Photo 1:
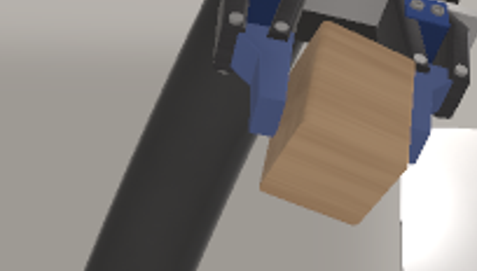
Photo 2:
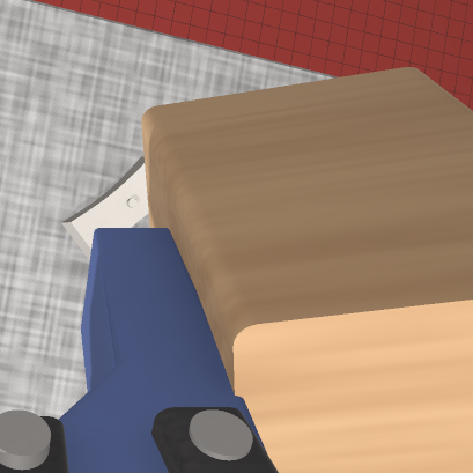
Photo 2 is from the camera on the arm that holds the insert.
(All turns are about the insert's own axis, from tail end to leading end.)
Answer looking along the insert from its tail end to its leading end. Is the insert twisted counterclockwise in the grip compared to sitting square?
yes
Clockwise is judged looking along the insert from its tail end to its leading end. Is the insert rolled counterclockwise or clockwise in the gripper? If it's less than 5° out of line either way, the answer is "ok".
counterclockwise
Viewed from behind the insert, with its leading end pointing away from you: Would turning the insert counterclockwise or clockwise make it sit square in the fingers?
clockwise
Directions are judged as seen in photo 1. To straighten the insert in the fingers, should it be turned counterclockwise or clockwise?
counterclockwise
